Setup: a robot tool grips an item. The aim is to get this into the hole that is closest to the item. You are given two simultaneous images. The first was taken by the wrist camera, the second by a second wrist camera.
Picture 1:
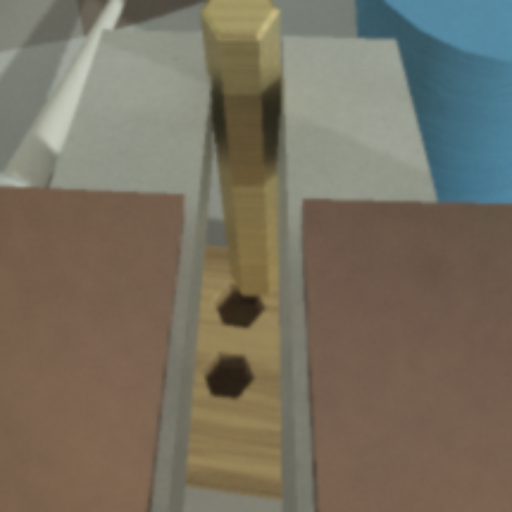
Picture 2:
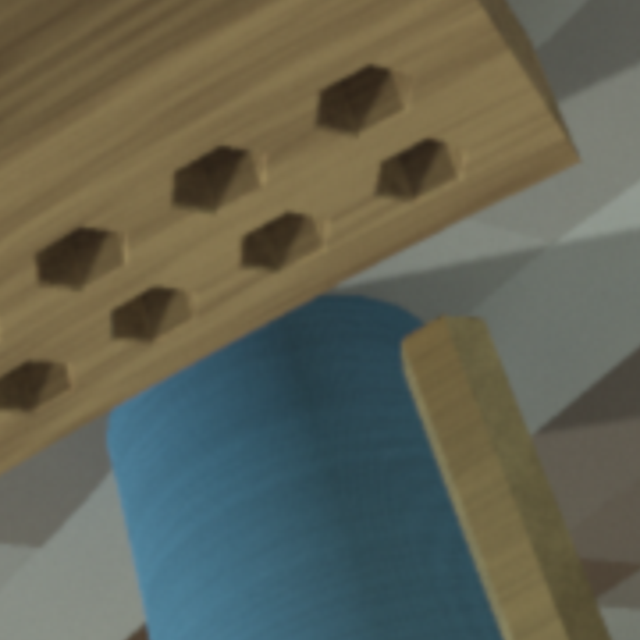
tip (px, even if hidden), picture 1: (256, 275)
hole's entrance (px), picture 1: (239, 304)
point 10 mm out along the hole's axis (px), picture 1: (237, 284)
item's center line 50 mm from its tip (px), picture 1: (246, 125)
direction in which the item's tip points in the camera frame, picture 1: [0.01, 0.52, 0.85]
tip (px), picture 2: (441, 338)
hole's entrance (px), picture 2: (421, 171)
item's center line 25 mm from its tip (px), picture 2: (543, 604)
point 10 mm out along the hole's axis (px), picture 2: (455, 263)
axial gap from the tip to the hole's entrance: 16.1 mm
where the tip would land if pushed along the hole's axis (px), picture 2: (387, 186)
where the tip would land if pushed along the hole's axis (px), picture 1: (257, 309)
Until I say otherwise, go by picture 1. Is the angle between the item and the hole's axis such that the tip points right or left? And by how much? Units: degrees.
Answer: right, 1°
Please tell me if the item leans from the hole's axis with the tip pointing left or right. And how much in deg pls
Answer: right, 1°
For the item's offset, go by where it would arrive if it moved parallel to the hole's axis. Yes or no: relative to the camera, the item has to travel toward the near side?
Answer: No
